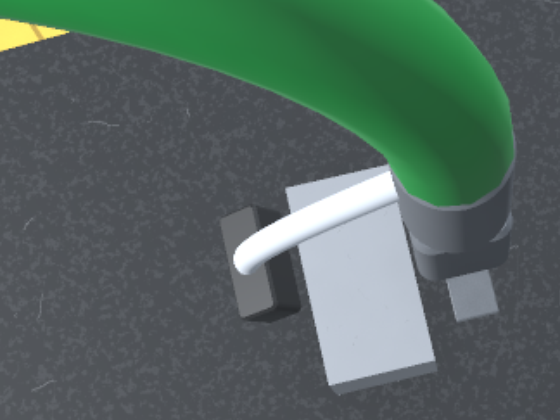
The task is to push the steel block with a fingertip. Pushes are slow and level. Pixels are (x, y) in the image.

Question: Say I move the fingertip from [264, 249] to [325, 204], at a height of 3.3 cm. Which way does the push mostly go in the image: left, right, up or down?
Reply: right

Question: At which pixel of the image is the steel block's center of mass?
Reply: [362, 281]

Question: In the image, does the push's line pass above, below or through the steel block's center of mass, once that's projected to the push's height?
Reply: Above it

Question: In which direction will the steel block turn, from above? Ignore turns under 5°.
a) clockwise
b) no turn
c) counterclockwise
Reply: a
